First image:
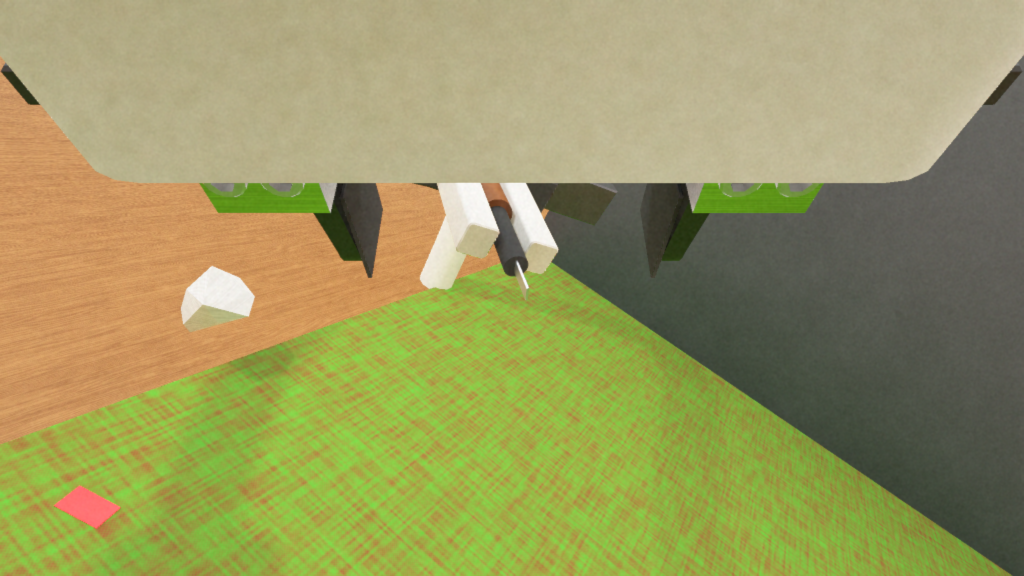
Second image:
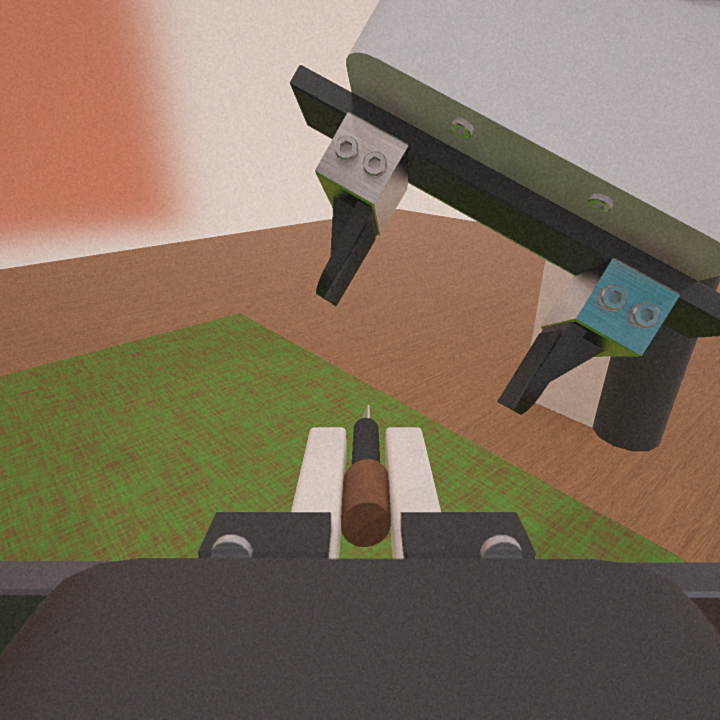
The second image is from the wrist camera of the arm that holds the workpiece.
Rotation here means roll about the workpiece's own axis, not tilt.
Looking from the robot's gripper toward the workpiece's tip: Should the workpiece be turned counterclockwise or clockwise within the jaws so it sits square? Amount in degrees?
24° counterclockwise
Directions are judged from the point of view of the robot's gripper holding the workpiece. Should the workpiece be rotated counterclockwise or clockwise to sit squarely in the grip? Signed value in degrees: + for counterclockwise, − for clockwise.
24
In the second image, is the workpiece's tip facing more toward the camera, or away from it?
away
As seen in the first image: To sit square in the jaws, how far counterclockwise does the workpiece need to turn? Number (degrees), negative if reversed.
-24
